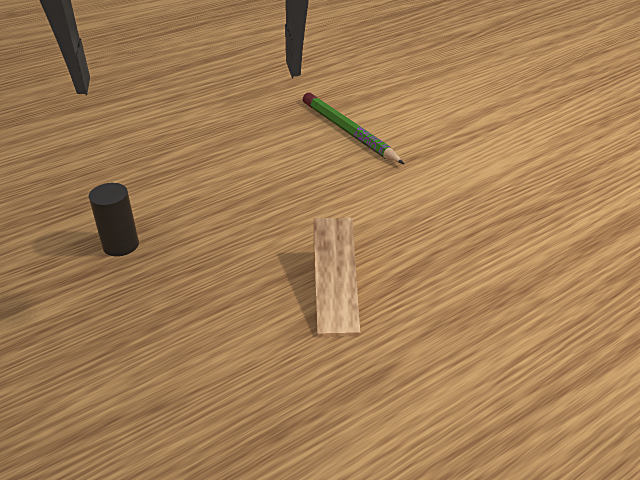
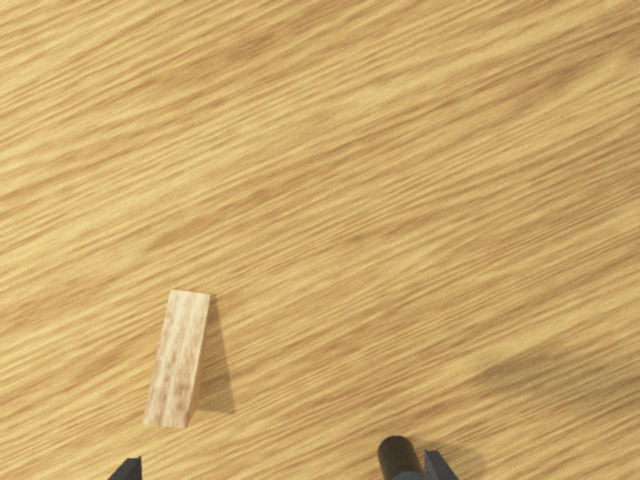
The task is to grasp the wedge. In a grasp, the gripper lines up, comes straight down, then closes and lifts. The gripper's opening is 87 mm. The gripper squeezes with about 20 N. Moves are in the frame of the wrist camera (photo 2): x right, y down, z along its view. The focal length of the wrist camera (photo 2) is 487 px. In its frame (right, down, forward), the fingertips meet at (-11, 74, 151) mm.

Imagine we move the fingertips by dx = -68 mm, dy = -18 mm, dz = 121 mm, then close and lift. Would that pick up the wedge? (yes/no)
no

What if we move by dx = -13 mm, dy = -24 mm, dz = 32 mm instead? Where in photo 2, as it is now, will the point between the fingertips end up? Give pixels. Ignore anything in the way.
(254, 372)

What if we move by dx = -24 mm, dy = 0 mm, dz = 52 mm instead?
(234, 417)
